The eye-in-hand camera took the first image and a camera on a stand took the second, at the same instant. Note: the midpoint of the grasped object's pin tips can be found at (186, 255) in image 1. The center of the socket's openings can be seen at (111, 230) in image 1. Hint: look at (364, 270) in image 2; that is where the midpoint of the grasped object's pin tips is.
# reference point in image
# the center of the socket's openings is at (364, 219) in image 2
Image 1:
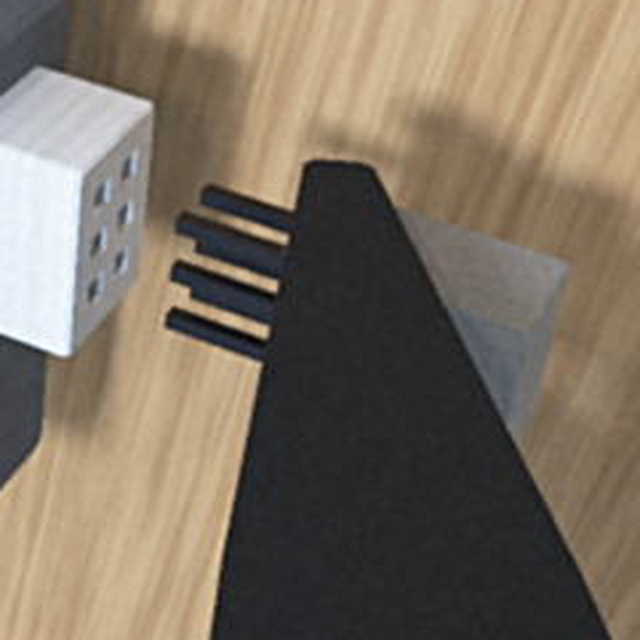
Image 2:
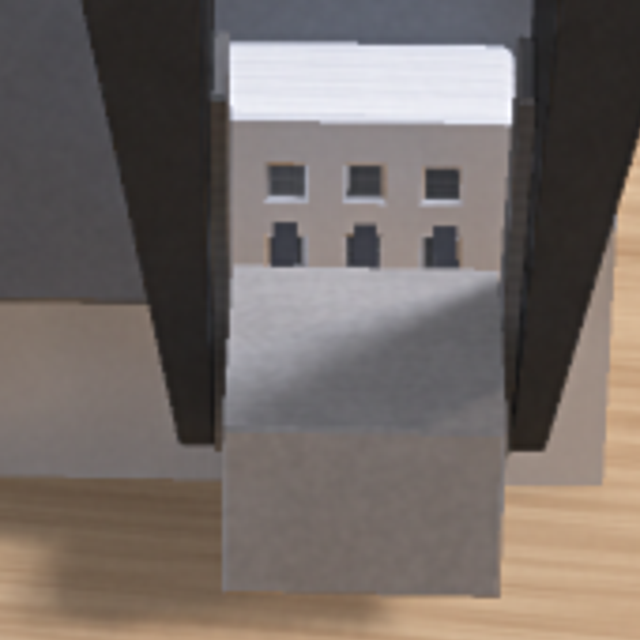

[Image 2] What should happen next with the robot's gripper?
It's lined up and straight, so slide it straight in.
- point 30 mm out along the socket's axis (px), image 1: (430, 341)
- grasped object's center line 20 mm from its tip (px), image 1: (399, 330)
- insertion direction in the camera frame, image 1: [-0.90, -0.31, 0.31]
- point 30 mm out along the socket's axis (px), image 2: (364, 438)
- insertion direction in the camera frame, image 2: [0.03, -0.48, 0.88]
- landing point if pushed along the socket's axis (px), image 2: (364, 221)
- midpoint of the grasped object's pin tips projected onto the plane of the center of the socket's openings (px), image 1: (112, 230)
